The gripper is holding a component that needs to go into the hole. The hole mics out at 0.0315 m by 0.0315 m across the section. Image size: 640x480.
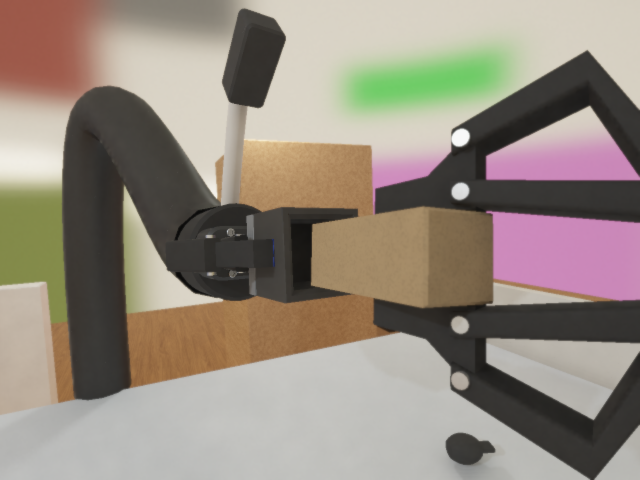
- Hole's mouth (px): (324, 252)
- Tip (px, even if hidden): (337, 255)
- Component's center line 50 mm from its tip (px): (417, 256)
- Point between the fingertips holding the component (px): (383, 256)
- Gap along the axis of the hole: 10.2 mm
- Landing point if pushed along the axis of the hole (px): (324, 255)
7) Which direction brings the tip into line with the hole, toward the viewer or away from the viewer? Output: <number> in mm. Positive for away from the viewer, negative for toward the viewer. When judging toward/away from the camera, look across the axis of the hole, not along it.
-0.1
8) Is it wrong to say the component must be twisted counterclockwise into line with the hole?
No
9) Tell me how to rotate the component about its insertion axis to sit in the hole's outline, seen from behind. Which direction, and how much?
Counterclockwise, 4 degrees
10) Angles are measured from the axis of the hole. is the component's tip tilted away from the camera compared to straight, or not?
yes
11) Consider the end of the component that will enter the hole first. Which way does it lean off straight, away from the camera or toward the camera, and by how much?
Away from the camera, 5°
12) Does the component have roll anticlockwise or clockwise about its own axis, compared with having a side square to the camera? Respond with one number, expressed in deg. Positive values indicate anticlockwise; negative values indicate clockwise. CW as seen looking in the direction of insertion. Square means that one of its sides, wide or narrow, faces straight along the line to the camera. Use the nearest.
0
